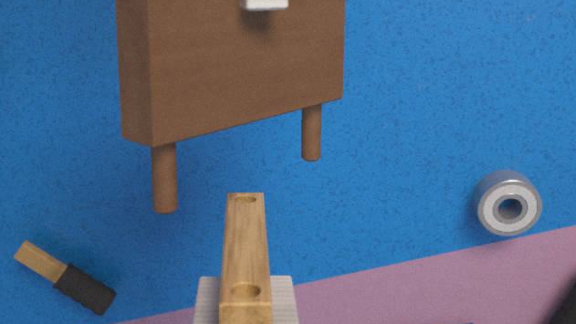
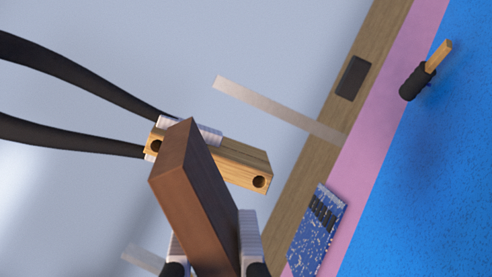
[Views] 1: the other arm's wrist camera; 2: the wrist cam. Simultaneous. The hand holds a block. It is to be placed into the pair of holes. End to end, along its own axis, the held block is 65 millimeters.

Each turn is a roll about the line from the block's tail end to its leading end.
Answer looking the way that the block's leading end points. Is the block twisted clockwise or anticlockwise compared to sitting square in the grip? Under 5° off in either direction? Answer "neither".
anticlockwise
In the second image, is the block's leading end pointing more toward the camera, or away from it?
away
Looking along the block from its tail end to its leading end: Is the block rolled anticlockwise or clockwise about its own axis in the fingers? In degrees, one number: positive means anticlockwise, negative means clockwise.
+26
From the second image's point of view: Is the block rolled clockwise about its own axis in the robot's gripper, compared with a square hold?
no
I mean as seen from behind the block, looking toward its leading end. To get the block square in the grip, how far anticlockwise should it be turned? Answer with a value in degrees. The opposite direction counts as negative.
-26
